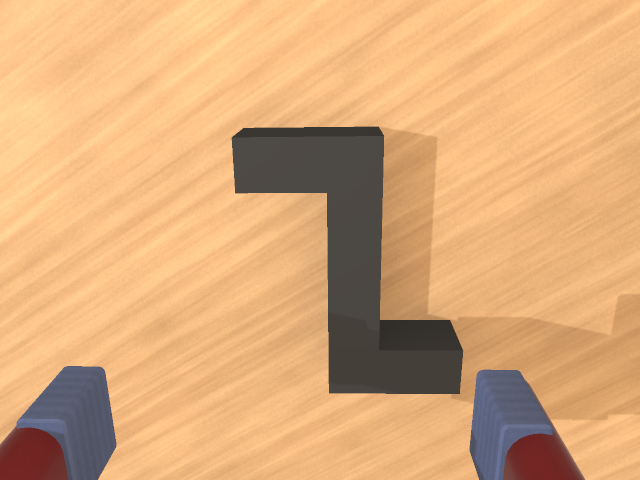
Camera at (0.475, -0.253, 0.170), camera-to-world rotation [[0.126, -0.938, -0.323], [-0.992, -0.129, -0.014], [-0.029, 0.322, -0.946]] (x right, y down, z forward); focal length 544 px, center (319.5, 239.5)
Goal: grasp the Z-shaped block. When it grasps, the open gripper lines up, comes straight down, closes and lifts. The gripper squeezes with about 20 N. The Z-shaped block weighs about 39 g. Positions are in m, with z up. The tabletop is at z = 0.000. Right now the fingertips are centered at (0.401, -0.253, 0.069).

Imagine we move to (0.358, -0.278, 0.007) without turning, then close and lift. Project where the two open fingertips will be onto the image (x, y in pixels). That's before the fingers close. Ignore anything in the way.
(249, 409) and (473, 411)

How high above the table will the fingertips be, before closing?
0.007 m

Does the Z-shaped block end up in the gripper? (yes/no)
no

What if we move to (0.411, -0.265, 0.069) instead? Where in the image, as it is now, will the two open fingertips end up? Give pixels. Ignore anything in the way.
(166, 376) and (537, 380)

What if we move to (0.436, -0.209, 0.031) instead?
(4, 187) and (301, 187)

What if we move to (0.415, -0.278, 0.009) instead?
(265, 264) and (516, 265)

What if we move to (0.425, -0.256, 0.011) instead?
(195, 225) and (454, 226)

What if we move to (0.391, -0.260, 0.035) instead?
(182, 367) and (461, 369)
